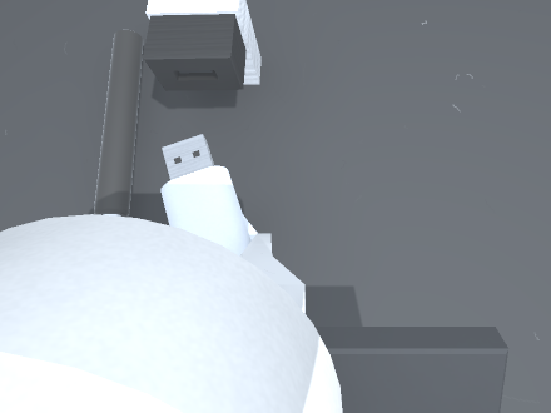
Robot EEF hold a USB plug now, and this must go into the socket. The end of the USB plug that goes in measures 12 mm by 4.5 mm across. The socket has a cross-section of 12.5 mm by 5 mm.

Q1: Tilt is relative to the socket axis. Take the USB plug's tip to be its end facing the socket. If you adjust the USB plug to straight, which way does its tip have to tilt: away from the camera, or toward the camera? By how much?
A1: Toward the camera, 8 degrees

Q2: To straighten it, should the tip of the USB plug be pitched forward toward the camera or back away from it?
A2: The tip should be pitched forward toward the camera.

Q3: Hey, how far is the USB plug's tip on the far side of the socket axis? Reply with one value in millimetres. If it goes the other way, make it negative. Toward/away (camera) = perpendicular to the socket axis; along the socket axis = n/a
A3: 5.0

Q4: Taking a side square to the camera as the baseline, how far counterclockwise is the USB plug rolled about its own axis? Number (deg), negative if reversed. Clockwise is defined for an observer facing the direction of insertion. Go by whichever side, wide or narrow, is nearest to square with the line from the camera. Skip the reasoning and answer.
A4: 9

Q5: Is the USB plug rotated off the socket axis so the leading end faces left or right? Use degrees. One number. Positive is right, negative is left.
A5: -20

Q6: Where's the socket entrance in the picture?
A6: (195, 75)

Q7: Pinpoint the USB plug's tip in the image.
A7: (184, 143)

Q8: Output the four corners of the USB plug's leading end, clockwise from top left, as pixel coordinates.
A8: (161, 147), (202, 133), (206, 140), (166, 153)

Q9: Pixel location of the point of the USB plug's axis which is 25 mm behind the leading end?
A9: (207, 222)

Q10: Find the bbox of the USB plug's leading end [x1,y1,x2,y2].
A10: [161, 133, 206, 153]

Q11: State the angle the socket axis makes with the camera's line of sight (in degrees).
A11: 58 deg

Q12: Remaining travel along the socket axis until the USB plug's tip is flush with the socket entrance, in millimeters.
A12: 20.2 mm

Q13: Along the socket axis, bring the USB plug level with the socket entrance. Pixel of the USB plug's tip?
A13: (192, 83)

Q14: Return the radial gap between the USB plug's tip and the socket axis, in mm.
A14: 5.0 mm
